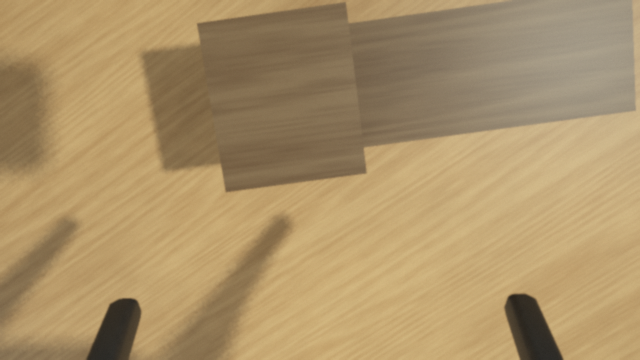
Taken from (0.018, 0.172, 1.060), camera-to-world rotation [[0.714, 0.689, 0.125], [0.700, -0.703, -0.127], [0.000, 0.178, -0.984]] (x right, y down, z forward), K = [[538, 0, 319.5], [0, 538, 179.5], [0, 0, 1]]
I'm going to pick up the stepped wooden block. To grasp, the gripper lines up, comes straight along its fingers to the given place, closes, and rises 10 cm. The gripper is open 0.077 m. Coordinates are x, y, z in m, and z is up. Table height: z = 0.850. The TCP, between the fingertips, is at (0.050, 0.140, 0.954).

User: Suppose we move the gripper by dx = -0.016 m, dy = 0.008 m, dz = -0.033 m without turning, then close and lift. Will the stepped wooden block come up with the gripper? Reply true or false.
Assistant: false

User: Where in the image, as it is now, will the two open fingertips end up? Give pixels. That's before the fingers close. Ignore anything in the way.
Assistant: (153, 194) and (445, 190)

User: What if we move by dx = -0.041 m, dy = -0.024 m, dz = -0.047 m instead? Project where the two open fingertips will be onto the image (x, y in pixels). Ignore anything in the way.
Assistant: (33, 203) and (296, 199)
